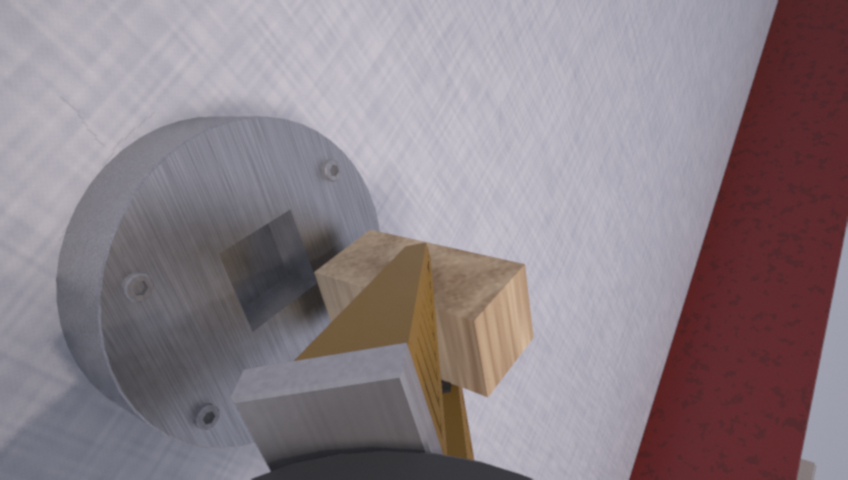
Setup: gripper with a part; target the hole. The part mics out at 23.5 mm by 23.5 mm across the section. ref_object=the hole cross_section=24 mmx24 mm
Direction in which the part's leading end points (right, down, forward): [-0.79, -0.18, 0.59]
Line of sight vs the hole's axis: 39°
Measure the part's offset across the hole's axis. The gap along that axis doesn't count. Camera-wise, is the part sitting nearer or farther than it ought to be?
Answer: farther
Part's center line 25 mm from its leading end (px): [421, 304]
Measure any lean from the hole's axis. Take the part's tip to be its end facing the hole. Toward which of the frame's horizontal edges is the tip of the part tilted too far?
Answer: Toward the top edge
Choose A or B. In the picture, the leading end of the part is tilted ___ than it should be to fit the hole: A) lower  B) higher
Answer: B
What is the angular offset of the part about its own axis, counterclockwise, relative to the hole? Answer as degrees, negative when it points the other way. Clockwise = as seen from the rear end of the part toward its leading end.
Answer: +1
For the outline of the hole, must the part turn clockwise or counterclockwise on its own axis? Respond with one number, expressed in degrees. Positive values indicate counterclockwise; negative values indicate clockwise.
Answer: -1
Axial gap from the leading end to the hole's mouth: 6.7 mm
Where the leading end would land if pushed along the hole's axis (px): [337, 279]
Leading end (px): [353, 283]
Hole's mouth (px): [271, 269]
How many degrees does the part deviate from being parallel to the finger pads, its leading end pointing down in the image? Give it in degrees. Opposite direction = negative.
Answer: -4
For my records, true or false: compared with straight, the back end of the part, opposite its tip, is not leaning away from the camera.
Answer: False
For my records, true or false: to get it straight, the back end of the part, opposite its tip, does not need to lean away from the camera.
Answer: True
